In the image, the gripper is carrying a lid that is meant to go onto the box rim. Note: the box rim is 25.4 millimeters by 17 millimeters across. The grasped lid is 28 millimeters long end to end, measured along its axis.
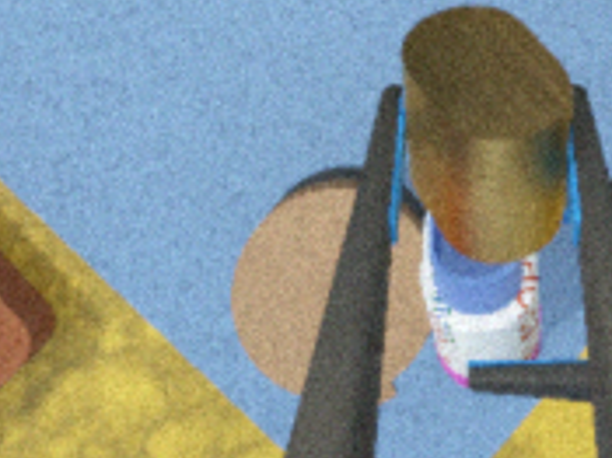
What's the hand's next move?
Swing the lid's back end 4° to the left and 9° nearer to the camera, pivoting on its leading end. Roll it 30° clockwise, as seen from its back end. Shift the lid 2 mm to the left and 6 mm further from the camera. Then push it straight on.

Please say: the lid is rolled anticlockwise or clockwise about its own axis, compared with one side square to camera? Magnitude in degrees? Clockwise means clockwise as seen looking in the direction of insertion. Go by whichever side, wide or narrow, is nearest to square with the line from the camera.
30° anticlockwise

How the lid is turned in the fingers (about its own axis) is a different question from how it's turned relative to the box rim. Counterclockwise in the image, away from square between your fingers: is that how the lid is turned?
Yes

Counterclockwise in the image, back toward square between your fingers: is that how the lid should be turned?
No

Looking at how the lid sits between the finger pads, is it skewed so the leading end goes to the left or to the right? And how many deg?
0°
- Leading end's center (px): (484, 189)
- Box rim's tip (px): (474, 217)
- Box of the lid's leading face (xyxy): [410, 124, 563, 264]
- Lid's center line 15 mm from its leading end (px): (484, 126)
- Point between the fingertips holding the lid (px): (484, 94)
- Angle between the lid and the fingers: 90°
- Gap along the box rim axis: 20 mm
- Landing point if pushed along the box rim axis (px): (491, 245)
